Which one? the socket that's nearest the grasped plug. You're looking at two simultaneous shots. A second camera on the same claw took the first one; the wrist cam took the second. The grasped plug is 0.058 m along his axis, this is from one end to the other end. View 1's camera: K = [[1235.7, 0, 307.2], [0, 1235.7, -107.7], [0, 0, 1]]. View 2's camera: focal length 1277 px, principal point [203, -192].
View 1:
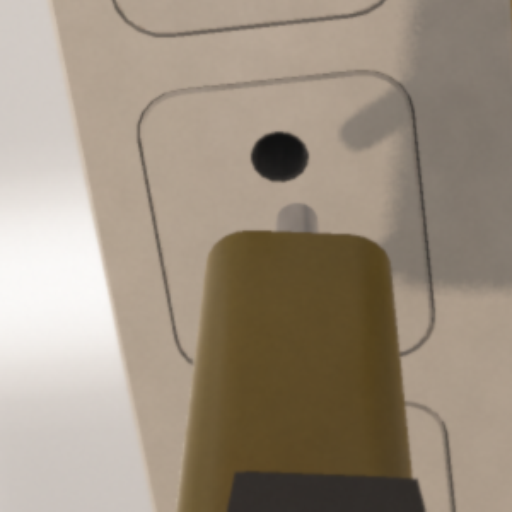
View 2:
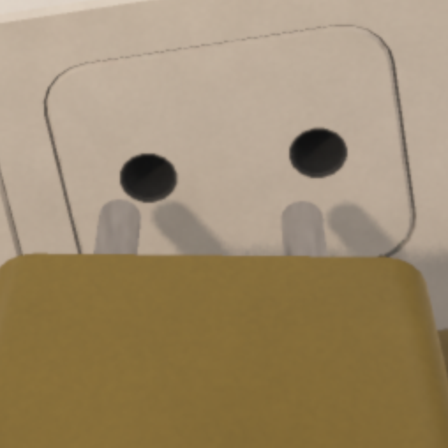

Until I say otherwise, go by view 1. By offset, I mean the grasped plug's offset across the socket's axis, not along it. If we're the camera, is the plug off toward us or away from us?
away from us
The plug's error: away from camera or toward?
Away from the camera.
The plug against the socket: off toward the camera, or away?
away
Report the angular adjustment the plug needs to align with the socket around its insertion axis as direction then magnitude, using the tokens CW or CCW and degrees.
CCW 10
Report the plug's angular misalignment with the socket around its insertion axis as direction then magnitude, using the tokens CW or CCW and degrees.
CW 10
